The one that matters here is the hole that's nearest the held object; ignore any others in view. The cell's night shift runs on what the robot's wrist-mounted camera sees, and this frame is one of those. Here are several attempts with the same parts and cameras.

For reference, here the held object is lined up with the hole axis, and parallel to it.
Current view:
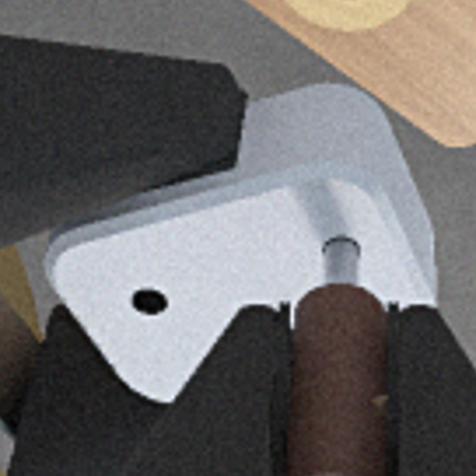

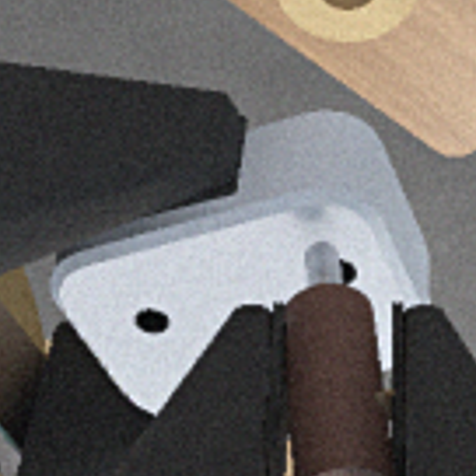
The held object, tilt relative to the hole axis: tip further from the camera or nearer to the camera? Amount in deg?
2° further

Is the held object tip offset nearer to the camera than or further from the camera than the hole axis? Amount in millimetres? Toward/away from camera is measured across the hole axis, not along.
5.0 mm nearer

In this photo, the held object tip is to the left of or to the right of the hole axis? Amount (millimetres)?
2.1 mm left

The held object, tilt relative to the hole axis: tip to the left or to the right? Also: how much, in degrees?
5° left
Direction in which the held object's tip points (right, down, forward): [-0.11, -0.74, 0.66]

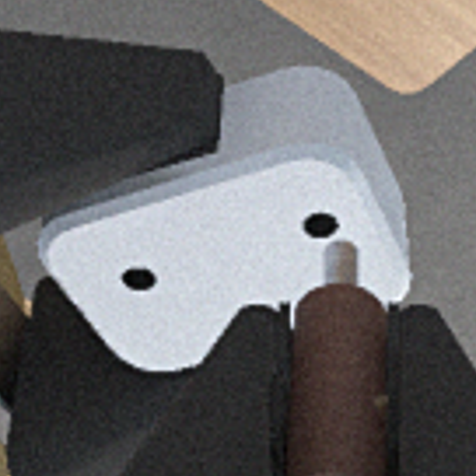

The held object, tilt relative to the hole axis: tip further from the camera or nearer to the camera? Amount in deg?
3° further

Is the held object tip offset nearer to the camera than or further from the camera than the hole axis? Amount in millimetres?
5.0 mm nearer

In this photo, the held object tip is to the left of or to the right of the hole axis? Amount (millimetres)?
2.4 mm right

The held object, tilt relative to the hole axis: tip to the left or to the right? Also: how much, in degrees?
3° right
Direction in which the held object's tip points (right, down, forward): [-0.01, -0.76, 0.65]

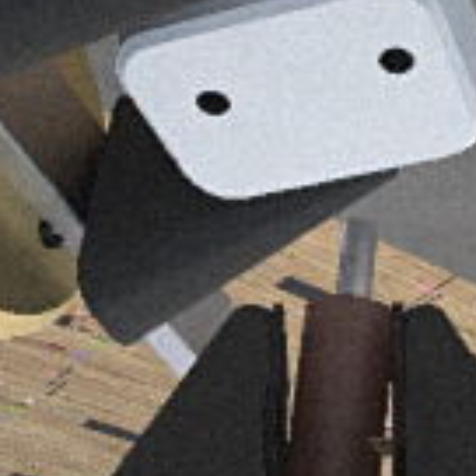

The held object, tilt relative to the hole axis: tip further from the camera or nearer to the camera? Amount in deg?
14° nearer

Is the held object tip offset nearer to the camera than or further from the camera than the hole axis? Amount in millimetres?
0.2 mm further

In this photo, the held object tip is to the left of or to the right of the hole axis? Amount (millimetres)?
3.1 mm left

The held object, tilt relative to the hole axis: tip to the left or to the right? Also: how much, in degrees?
3° right
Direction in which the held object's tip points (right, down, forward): [0.10, -0.95, 0.30]

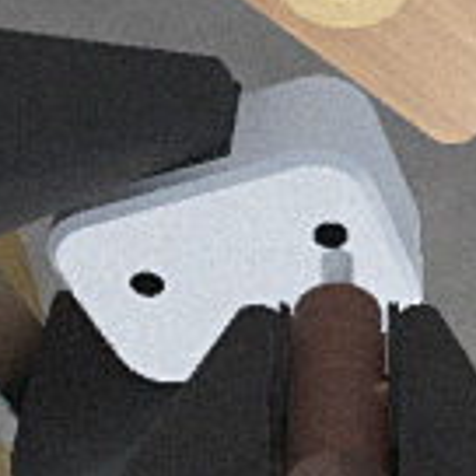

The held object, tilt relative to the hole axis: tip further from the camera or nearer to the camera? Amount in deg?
6° further

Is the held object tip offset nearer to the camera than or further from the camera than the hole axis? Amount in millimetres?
2.6 mm nearer

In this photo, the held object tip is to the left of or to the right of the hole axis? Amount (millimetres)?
0.9 mm right

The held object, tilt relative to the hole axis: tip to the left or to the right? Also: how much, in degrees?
1° left
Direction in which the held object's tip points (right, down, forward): [-0.03, -0.69, 0.73]

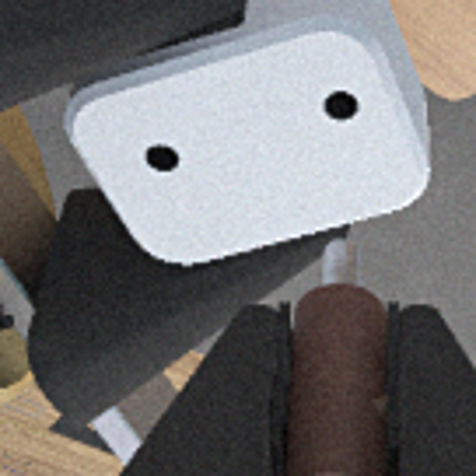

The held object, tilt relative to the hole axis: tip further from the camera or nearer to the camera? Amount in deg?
0°

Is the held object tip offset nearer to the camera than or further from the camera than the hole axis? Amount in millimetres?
3.7 mm further

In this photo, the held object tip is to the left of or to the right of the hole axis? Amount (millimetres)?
0.5 mm right

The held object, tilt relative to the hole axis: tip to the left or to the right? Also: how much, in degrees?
0°
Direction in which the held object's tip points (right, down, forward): [-0.01, -0.76, 0.65]

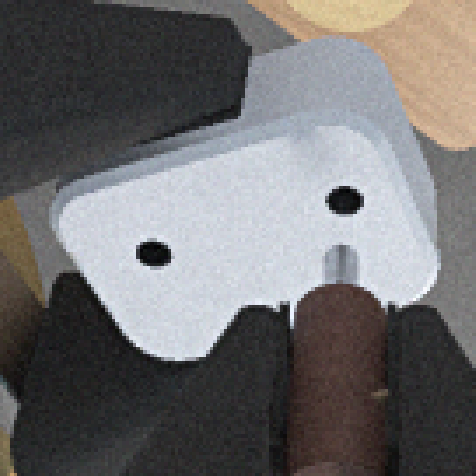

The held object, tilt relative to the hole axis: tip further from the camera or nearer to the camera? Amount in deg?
2° further

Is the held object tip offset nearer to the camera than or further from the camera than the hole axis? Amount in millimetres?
3.8 mm further

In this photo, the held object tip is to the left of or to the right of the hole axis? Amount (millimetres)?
0.3 mm left

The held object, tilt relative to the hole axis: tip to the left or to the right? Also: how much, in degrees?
0°
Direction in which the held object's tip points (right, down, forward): [-0.01, -0.72, 0.69]

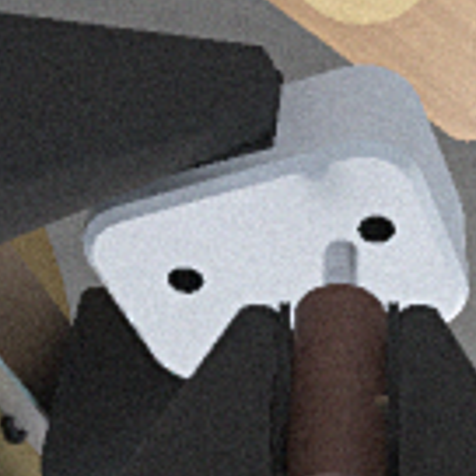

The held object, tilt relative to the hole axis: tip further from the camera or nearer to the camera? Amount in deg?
0°

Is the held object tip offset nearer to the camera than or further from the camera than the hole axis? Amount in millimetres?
0.1 mm further

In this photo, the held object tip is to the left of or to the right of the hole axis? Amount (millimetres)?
4.2 mm left

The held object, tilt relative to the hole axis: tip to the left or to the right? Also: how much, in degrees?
0°
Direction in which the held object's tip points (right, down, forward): [-0.01, -0.76, 0.65]
